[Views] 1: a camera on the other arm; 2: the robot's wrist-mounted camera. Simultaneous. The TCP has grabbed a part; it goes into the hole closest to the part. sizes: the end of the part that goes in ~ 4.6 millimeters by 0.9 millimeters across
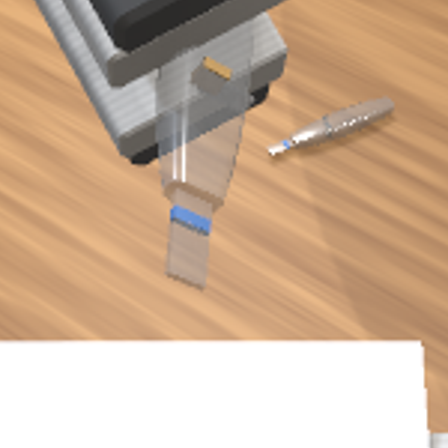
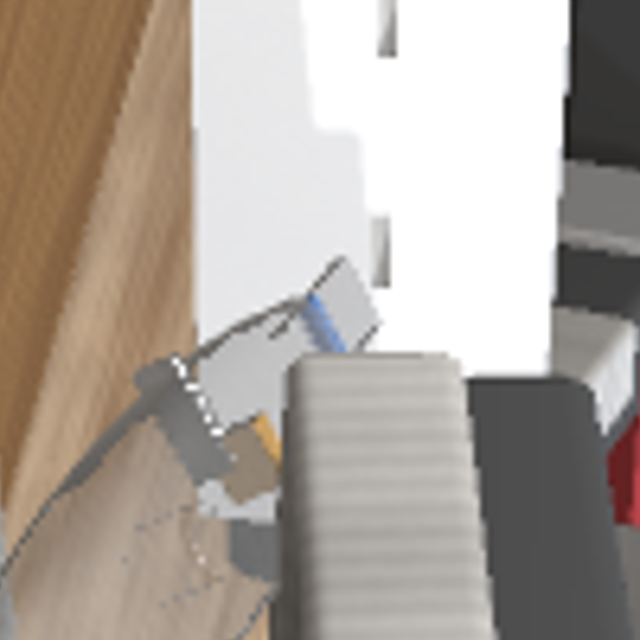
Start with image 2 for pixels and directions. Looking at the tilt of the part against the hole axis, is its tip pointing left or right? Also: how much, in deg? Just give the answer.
Right, 8°

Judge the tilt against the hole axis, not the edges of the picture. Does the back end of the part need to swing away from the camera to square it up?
Yes

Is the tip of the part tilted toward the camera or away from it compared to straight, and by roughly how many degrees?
Away from the camera, 3°

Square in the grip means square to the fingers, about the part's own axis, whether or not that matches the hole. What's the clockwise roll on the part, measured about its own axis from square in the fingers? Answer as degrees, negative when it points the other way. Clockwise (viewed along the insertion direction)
-30

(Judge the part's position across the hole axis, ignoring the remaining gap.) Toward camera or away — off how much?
2.4 mm toward the camera.

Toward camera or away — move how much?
2.4 mm away from the camera.

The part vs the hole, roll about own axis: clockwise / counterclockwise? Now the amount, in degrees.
Counterclockwise, 31°
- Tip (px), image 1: [185, 281]
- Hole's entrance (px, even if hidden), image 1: [161, 384]
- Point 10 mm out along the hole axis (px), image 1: [161, 296]
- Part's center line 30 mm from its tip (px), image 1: [204, 69]
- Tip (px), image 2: [358, 290]
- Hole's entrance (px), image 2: [380, 252]
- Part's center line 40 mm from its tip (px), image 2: [137, 580]
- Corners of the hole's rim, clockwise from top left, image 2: [370, 214], [392, 215], [390, 288], [369, 287]
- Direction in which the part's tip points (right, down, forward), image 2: [0.30, -0.38, 0.87]
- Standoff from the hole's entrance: 11.8 mm
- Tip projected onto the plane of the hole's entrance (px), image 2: [381, 215]
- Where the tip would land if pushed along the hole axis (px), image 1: [185, 384]

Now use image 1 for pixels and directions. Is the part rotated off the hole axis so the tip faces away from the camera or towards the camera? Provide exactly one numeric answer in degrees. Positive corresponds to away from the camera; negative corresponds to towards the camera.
-7

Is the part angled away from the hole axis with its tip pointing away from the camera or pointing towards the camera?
Towards
